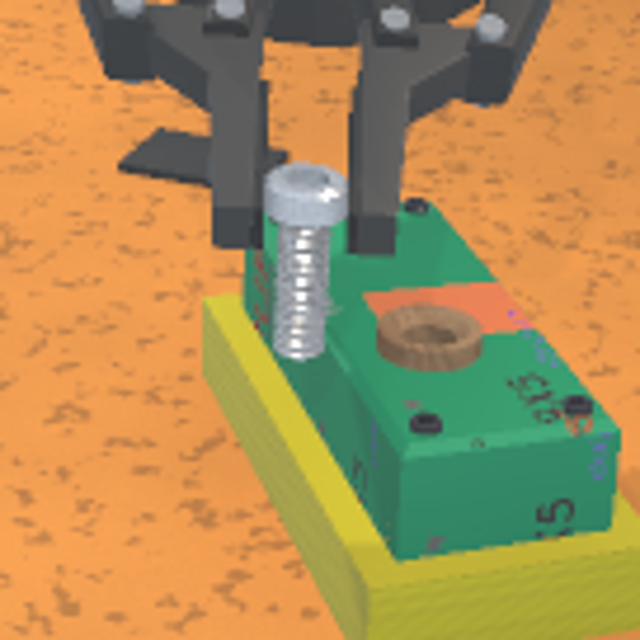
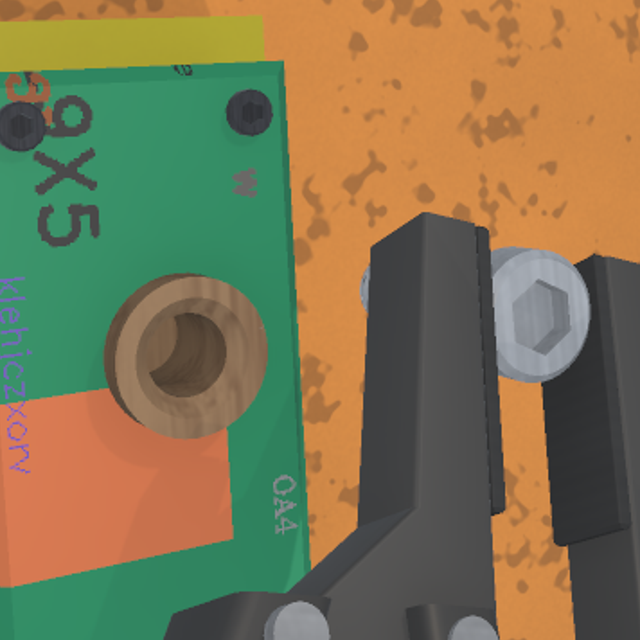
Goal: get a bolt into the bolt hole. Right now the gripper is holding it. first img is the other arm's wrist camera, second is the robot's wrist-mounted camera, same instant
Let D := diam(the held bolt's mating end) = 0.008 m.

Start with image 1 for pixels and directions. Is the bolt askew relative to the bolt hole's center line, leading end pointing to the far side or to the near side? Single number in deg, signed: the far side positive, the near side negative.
1
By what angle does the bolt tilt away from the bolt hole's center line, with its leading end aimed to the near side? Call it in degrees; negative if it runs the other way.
-1
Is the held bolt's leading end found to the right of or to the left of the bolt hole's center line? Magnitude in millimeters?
left, 20.3 mm
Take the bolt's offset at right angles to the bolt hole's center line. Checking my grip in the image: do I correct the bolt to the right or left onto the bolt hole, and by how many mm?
Right, 20.3 mm
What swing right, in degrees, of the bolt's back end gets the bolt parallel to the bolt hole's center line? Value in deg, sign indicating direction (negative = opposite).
-1
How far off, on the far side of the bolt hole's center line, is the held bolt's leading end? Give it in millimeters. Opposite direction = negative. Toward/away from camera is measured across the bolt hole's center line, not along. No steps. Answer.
-11.9
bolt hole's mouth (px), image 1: (430, 327)
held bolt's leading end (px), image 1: (299, 348)
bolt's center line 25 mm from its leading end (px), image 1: (306, 201)
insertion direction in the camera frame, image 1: [-0.12, 0.88, 0.46]
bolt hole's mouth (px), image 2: (193, 358)
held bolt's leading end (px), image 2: (389, 288)
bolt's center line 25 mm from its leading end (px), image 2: (517, 312)
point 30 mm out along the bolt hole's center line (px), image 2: (324, 413)
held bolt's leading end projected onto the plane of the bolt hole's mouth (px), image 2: (383, 287)
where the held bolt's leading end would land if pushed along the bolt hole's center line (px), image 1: (298, 355)
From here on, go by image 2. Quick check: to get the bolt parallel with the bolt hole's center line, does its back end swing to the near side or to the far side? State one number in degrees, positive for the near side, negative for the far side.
-1
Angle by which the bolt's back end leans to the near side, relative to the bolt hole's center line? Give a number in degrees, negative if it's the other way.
1
